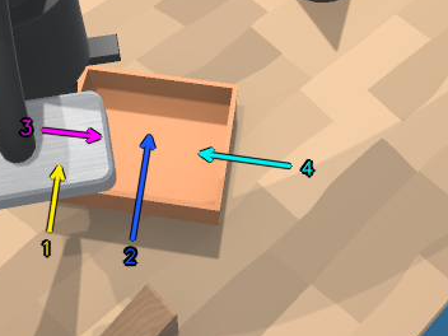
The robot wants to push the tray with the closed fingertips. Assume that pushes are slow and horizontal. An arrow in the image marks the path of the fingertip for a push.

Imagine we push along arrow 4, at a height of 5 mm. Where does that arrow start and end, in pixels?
From (289, 166) to (201, 153)

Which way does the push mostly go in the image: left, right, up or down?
left

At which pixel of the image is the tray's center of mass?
(148, 144)

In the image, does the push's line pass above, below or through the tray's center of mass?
Through it

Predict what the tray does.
It slides along with almost no turn.
